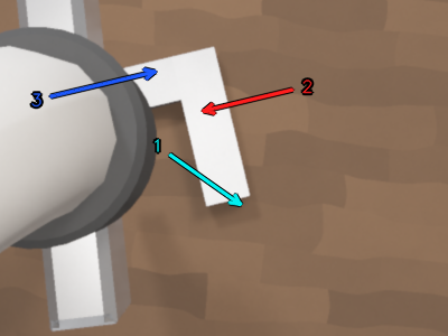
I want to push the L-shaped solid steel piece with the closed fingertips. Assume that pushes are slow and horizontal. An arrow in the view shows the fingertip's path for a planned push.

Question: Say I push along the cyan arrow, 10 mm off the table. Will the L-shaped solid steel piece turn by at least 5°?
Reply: Yes.
